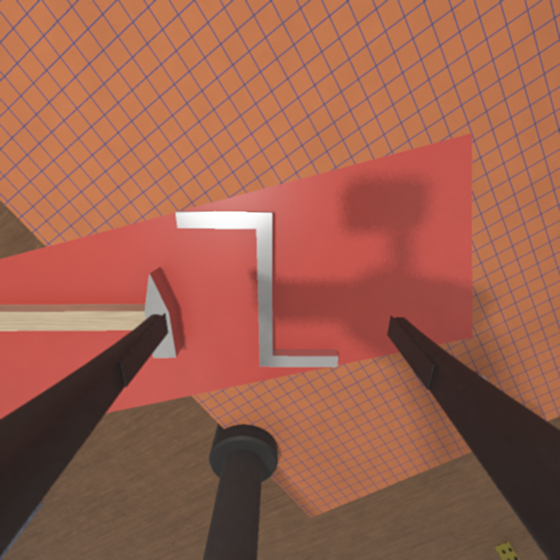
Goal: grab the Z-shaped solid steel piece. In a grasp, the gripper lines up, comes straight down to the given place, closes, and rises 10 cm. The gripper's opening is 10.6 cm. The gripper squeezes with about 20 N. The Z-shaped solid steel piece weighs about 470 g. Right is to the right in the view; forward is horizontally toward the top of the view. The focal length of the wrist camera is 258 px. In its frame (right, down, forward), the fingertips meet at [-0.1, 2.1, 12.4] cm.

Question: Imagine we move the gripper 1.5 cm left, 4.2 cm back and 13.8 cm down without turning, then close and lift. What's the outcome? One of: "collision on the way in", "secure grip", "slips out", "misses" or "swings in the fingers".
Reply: secure grip
